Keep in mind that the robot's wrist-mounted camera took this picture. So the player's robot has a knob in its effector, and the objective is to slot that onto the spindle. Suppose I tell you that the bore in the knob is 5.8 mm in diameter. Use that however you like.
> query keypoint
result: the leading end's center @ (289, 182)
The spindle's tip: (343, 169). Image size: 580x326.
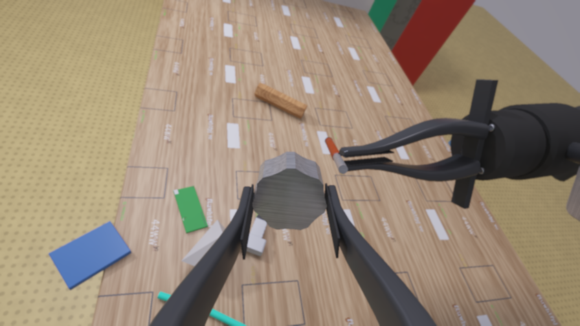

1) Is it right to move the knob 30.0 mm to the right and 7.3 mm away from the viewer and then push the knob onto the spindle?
Not yet. Swing the knob's rear end 12.3 degrees toward the viewer, pivoting on its leading end. Then make that move, and slide it straight on.
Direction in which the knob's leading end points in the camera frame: [0.00, -0.46, 0.89]
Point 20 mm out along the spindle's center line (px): (348, 180)
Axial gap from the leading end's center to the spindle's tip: 26.8 mm
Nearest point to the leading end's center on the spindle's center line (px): (350, 184)
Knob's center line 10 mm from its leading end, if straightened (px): (288, 189)
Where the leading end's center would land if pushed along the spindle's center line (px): (291, 167)
